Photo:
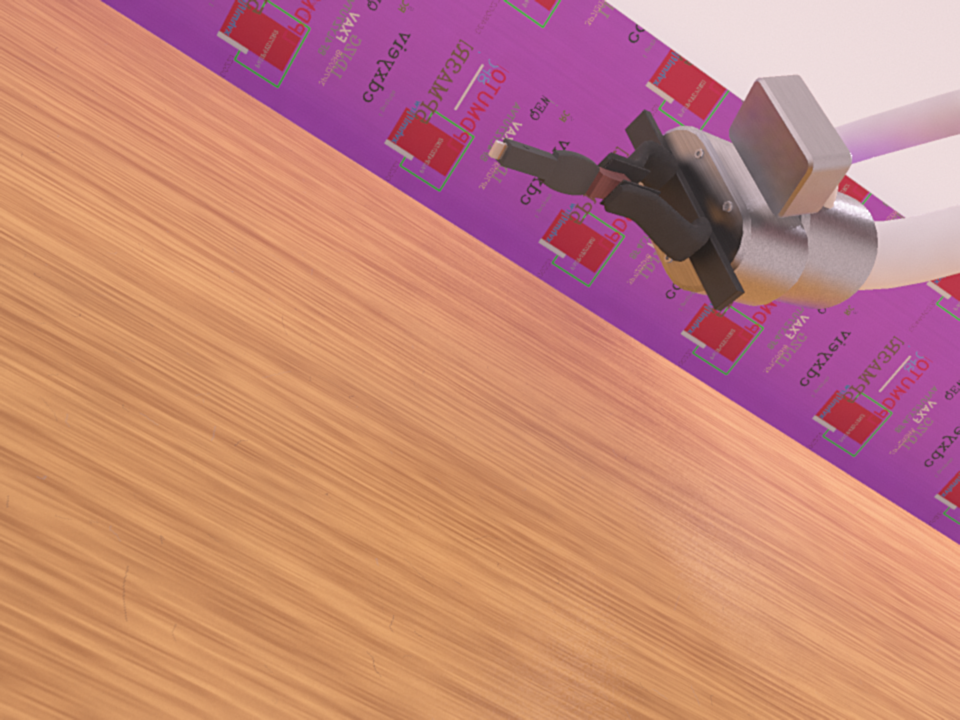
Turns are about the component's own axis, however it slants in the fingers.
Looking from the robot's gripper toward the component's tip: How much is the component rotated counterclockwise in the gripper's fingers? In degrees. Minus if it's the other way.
-17
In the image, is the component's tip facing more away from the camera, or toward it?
Toward
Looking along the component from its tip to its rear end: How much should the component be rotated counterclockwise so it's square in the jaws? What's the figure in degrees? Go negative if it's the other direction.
-17
